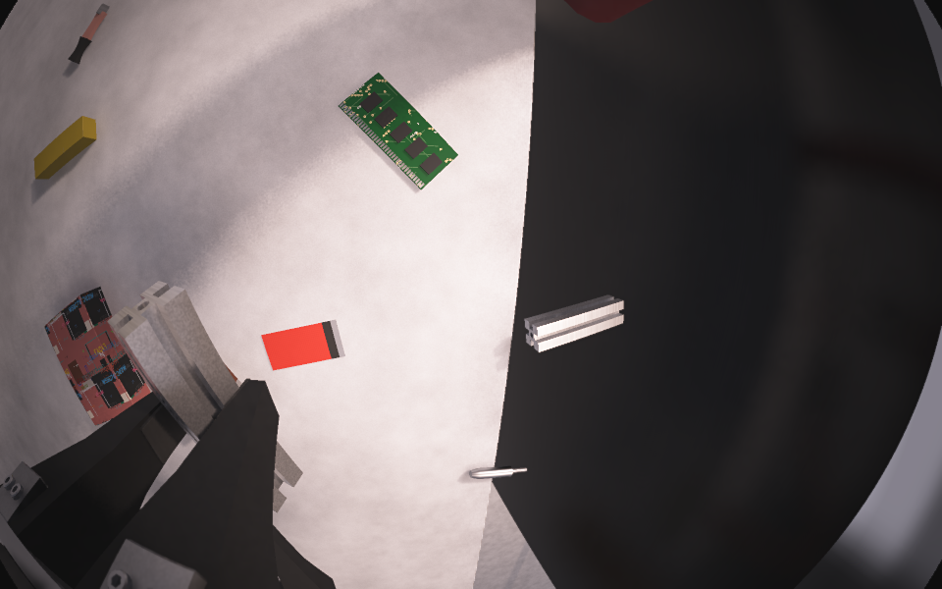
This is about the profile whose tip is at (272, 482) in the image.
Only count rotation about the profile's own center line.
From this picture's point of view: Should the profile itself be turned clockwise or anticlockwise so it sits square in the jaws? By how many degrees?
22 degrees anticlockwise
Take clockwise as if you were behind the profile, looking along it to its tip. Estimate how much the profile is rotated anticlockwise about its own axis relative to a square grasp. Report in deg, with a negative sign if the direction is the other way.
-22
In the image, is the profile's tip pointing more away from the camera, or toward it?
away
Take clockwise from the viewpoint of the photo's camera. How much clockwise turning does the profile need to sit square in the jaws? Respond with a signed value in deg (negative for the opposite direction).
-22
